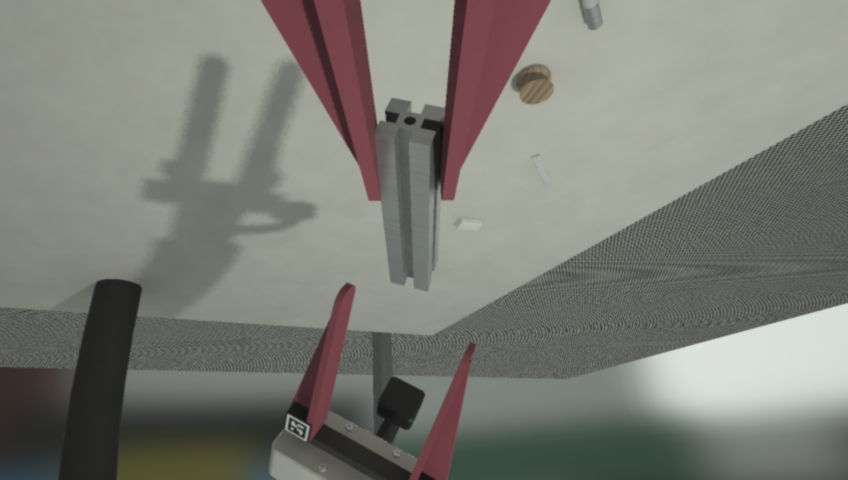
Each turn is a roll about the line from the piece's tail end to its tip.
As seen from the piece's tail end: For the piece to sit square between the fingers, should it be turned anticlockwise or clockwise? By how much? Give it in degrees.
Anticlockwise, 16.8°
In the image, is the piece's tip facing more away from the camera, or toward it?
Away
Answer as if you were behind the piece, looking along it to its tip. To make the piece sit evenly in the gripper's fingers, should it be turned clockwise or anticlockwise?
Anticlockwise
